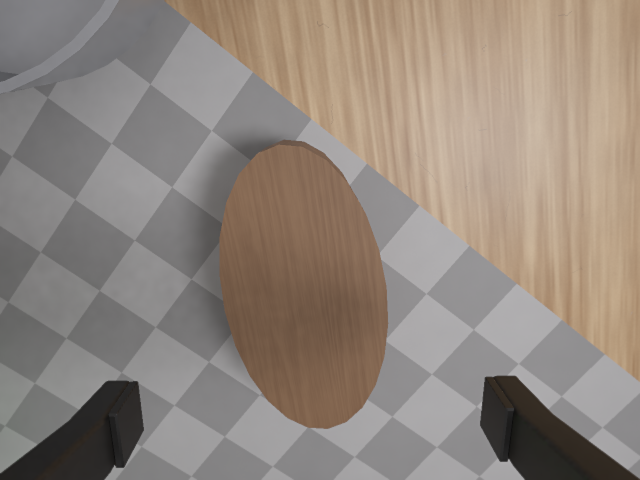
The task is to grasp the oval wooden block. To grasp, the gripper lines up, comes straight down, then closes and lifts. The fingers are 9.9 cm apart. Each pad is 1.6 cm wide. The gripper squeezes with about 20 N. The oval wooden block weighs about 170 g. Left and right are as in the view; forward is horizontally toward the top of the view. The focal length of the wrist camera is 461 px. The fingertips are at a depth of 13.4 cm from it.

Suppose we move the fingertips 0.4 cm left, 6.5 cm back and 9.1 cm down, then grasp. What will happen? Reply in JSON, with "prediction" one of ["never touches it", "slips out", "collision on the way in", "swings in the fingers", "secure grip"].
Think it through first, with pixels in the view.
Open fingertips: (209, 407) and (400, 404)
Their height above the table: 1.9 cm
Way in: clear.
The fingers overlap it by 1.9 cm from their tips.
They meet a corner or a slope.
That's too steep for friction to hold.
Answer: {"prediction": "slips out"}
